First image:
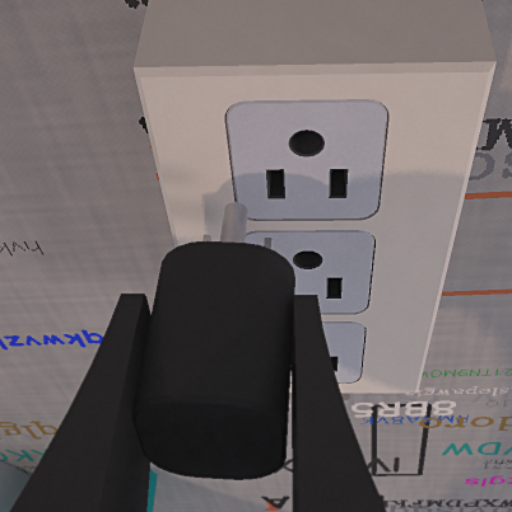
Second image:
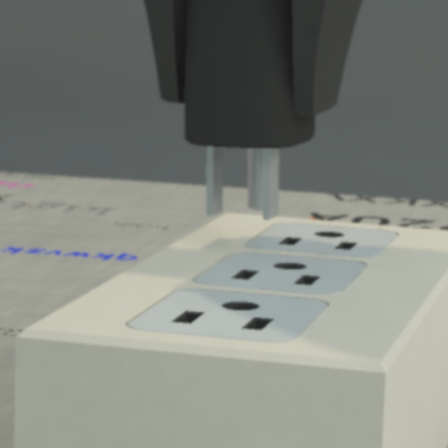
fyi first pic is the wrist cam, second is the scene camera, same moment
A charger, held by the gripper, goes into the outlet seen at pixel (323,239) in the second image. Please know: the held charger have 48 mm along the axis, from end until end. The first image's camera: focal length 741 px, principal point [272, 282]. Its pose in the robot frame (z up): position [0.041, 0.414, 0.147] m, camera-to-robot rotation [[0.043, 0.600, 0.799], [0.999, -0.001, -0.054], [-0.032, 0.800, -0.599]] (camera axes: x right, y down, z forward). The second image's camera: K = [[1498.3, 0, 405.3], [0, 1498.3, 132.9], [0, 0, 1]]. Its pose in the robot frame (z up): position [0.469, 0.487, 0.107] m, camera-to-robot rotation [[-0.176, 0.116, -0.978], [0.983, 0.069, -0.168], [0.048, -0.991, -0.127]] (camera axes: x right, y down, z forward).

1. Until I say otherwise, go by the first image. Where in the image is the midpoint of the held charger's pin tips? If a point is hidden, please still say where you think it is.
[237, 228]
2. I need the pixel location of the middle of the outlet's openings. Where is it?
[306, 165]
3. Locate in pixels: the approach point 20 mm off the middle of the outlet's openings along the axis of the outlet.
[306, 243]
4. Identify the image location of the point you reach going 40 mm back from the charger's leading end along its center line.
[216, 400]
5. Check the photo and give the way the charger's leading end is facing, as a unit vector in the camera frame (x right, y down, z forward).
[0.06, -0.79, 0.61]
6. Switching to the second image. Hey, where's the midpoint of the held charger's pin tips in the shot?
[249, 213]
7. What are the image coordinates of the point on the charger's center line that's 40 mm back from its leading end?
[252, 30]
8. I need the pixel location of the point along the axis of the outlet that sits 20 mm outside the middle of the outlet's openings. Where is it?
[327, 151]
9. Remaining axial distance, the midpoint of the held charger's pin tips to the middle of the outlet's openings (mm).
6.8 mm
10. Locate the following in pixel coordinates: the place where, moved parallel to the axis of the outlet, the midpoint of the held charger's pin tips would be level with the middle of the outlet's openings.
[248, 243]
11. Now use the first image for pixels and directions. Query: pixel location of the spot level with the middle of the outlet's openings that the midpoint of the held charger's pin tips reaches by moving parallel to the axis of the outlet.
[239, 204]
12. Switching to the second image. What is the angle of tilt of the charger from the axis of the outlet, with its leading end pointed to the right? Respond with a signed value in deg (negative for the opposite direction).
1.3
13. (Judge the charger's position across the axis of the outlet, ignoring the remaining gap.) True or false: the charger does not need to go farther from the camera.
False
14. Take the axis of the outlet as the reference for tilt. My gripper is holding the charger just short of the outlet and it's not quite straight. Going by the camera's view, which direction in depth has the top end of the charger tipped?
Away from the camera
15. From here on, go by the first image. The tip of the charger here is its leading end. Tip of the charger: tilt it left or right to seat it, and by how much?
Left by 1.8°
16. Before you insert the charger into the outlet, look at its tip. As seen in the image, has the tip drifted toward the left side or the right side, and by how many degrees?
The right side, 1.8 degrees
